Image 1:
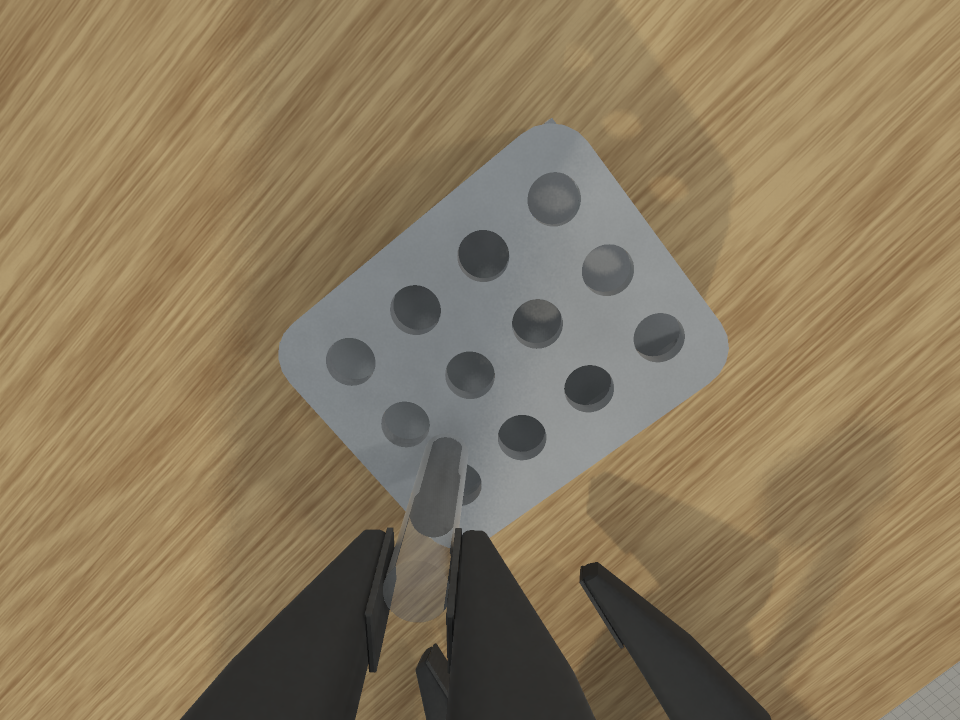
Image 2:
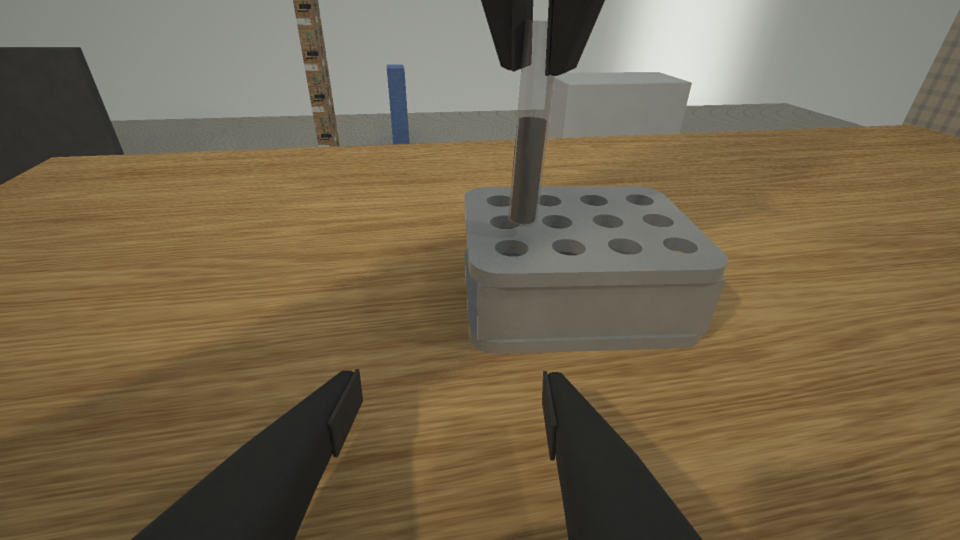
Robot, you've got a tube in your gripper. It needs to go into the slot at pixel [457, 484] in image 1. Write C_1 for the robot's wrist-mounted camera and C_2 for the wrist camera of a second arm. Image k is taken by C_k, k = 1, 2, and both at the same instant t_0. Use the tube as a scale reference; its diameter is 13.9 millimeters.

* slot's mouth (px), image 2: [511, 247]
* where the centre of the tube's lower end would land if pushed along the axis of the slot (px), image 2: [521, 234]
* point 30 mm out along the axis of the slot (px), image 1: [452, 529]
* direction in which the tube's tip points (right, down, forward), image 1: [0.03, -0.21, 0.98]
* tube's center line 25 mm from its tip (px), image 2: [527, 169]

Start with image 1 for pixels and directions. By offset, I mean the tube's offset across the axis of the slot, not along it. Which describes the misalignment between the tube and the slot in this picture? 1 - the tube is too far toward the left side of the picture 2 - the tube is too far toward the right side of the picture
1

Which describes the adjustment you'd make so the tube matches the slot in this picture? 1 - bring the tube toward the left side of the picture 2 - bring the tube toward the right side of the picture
2
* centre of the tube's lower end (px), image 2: [522, 221]

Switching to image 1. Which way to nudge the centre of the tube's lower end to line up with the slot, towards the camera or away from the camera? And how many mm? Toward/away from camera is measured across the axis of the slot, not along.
away, 13.5 mm

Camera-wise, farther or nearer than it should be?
Nearer

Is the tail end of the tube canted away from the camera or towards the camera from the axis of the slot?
towards

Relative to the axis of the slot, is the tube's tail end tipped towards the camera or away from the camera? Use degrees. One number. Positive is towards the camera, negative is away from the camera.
4
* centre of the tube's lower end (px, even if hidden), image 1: [446, 453]
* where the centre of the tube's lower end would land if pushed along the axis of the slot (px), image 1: [447, 444]
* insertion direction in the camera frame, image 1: [0.03, -0.27, 0.96]
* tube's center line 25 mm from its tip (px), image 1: [440, 483]
